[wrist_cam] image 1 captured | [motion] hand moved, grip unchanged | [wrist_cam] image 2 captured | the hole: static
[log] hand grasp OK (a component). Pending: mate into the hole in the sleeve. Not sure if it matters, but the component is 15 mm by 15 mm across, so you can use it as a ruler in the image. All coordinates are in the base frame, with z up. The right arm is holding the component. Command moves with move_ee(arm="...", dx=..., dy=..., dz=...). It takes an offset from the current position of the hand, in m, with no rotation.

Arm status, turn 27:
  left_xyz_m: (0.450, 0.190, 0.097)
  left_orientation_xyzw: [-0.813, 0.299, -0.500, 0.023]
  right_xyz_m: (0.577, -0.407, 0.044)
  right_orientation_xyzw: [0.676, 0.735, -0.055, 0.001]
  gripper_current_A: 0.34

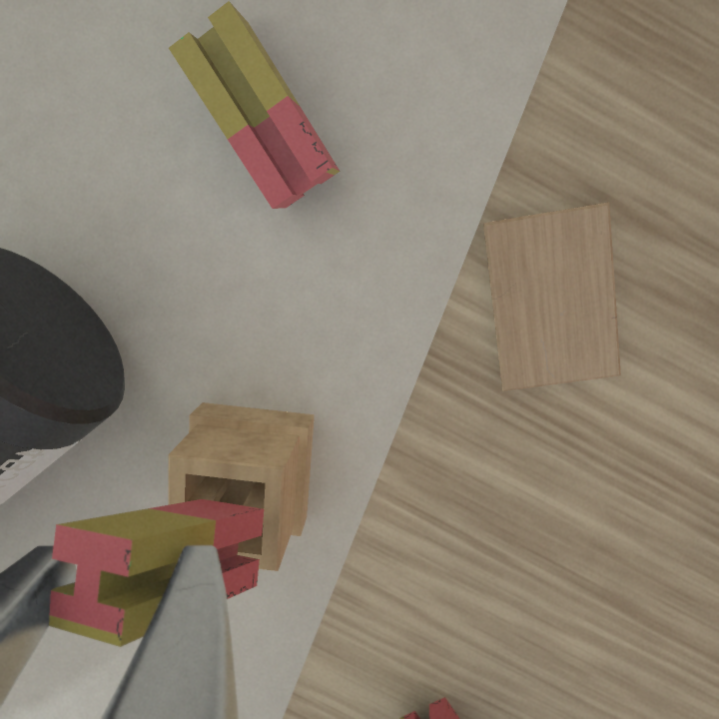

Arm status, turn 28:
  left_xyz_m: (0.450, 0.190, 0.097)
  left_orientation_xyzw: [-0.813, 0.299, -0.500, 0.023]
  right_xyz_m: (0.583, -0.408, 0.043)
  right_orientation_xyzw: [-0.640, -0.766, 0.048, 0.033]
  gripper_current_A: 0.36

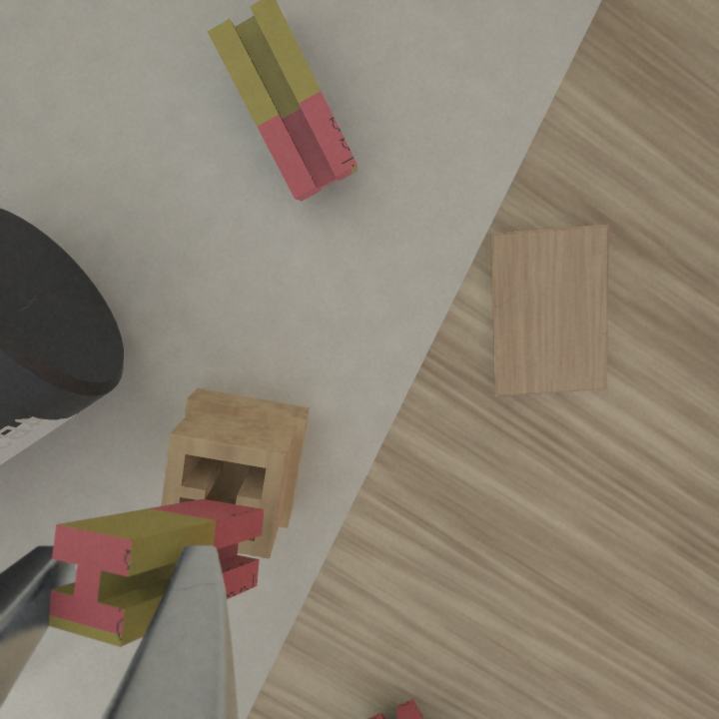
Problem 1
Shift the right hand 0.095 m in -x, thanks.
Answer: move_ee(arm="right", dx=-0.095, dy=0.000, dz=0.000)
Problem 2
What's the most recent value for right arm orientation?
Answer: [-0.640, -0.766, 0.048, 0.033]
